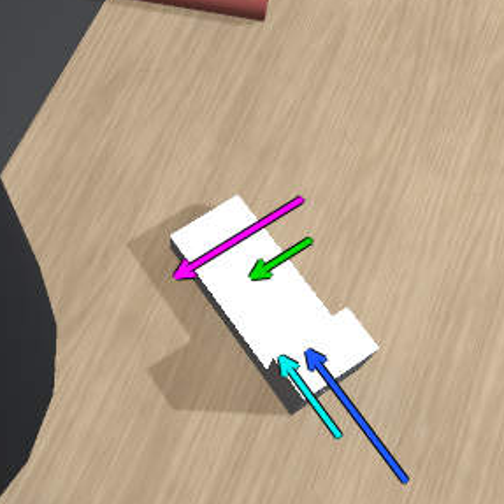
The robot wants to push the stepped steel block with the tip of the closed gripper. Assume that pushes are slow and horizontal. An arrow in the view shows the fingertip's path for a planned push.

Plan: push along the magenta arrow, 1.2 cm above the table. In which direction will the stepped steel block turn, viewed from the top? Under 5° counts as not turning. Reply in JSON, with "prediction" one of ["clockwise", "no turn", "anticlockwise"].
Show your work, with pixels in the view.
The push goes from (300, 199) to (177, 275).
In the view, it goes mostly left.
The center of mass is at (276, 314).
The push's line passes above the center of mass.
Pushing left, above the center of mass, turns it counterclockwise.
Answer: {"prediction": "anticlockwise"}
